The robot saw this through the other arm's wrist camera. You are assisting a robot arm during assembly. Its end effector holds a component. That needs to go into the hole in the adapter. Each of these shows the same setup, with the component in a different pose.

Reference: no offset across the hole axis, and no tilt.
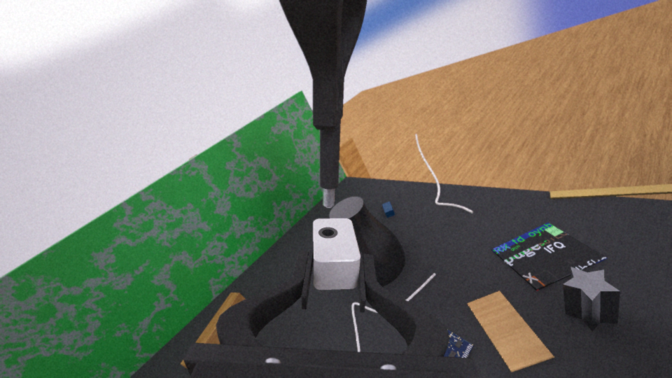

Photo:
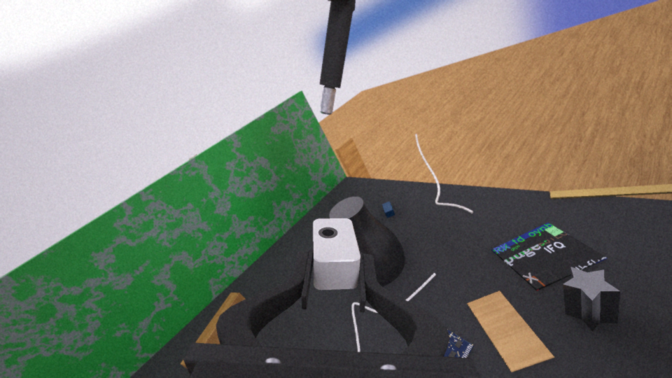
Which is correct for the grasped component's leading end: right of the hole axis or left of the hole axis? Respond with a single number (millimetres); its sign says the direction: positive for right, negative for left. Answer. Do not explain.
-2.0
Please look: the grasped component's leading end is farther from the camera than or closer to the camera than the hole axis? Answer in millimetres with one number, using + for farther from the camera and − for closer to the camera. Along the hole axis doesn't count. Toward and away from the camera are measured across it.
1.7

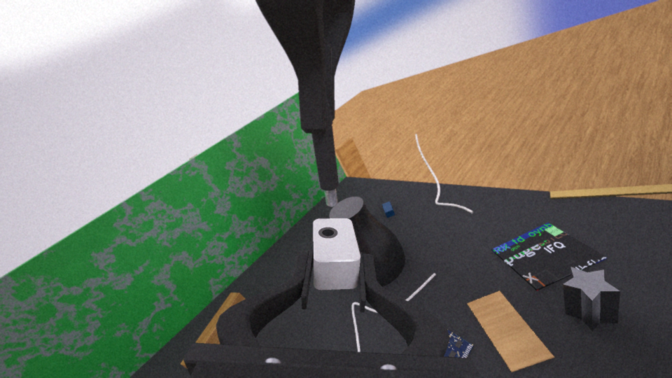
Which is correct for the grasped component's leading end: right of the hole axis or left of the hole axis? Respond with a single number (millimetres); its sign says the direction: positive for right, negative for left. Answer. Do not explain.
1.7
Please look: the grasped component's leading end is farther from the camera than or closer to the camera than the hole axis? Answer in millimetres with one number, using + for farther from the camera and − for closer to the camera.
-0.3

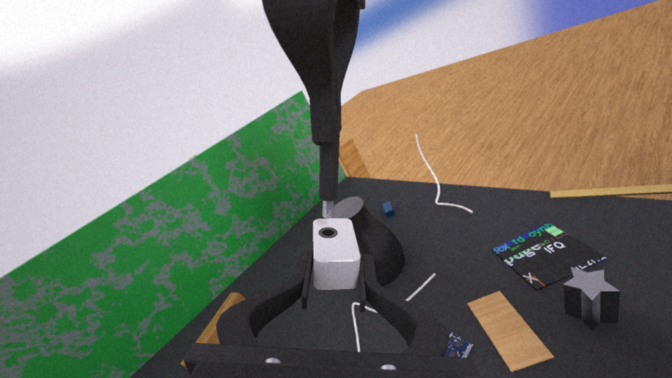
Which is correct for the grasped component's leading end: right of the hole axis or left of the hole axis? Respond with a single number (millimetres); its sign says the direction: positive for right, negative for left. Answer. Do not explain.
-0.2
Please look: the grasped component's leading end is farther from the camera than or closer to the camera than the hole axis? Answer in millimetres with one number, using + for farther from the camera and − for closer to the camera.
0.0

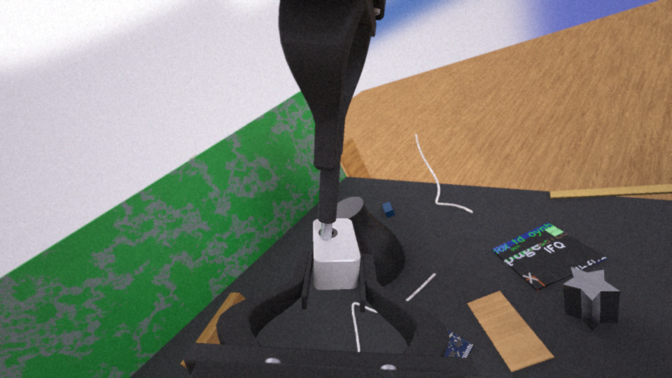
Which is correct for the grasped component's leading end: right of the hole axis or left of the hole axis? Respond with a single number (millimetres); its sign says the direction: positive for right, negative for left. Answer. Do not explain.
-1.0
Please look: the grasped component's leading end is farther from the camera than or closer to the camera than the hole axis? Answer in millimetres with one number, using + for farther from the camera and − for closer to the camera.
-5.3

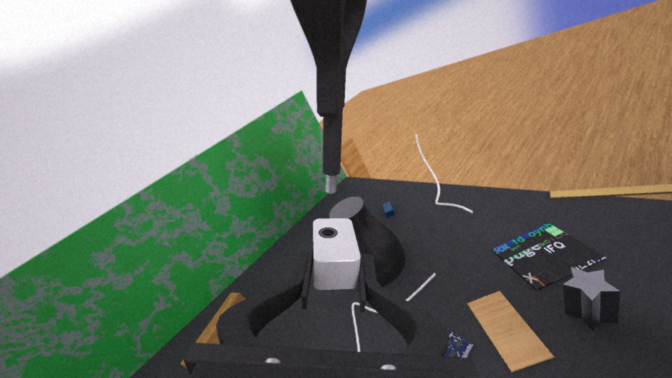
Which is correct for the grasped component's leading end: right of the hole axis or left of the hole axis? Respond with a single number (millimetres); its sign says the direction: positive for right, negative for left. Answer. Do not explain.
1.0
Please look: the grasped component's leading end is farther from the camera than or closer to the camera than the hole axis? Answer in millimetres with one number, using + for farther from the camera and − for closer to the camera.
8.1
